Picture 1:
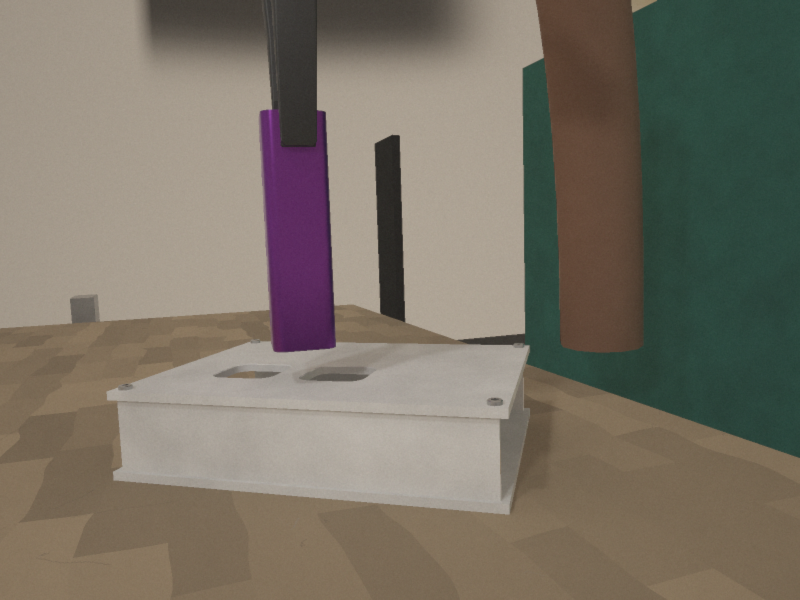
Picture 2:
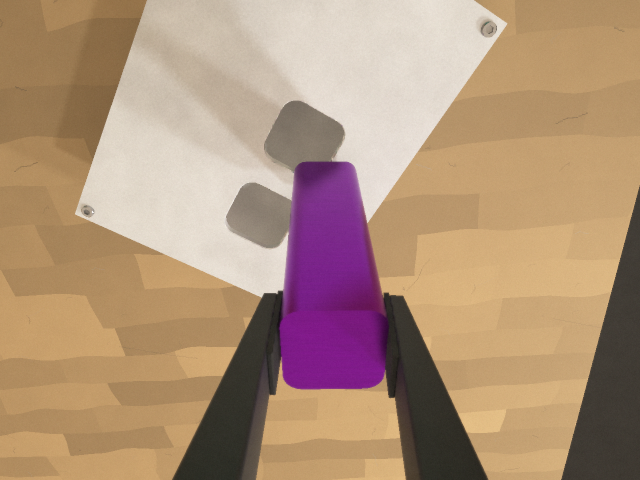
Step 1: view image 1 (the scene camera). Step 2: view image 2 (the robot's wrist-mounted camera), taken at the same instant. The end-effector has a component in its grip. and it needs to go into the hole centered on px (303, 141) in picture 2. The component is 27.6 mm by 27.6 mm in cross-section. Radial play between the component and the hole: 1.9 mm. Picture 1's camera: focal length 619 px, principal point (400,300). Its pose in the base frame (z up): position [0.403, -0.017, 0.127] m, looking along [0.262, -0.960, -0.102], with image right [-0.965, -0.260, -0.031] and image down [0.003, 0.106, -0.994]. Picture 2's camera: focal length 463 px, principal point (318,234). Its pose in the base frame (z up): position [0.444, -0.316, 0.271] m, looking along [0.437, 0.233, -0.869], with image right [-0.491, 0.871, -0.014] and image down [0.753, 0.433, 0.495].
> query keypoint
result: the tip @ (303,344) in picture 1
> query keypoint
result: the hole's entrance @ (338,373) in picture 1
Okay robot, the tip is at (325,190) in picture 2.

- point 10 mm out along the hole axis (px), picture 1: (337,352)
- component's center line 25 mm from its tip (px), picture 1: (300,290)
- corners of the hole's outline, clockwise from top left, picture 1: (294,379), (320,365), (379,367), (359,381)
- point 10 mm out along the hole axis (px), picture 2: (302,148)
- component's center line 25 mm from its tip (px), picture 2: (326,216)
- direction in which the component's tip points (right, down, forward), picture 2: [-0.01, -0.50, 0.87]
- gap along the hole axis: 16.7 mm
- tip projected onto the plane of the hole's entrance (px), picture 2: (325,176)
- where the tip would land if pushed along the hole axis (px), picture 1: (304,380)
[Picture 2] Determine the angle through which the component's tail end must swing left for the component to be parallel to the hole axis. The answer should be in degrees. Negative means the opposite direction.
1
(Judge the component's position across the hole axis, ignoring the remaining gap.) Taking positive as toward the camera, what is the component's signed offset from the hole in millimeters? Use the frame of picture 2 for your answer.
-16.5 mm
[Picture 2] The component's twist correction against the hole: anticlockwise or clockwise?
The twist correction is clockwise.
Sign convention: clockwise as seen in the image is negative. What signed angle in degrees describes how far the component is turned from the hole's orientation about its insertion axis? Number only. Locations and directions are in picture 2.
30
